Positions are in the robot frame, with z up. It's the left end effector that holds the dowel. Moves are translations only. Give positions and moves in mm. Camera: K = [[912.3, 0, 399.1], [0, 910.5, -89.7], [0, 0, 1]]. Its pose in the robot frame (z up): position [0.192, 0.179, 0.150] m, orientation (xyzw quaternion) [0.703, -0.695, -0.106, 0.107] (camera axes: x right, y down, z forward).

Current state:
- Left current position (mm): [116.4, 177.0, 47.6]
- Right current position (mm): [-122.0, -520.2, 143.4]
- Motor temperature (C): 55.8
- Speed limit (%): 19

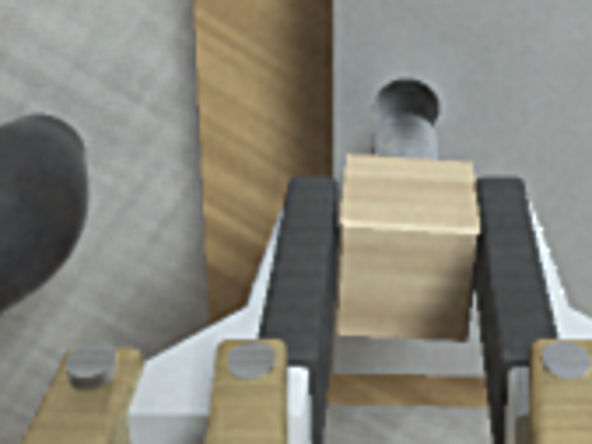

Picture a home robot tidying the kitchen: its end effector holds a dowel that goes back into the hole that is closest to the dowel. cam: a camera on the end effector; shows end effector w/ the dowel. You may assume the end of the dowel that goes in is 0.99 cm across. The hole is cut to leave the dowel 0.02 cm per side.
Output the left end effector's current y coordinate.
177.0
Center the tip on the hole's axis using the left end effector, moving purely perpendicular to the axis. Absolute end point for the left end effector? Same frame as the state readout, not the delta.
[121.8, 176.7, 47.6]
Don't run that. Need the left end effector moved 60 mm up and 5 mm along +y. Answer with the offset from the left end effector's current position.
[0.0, 5.0, 60.0]
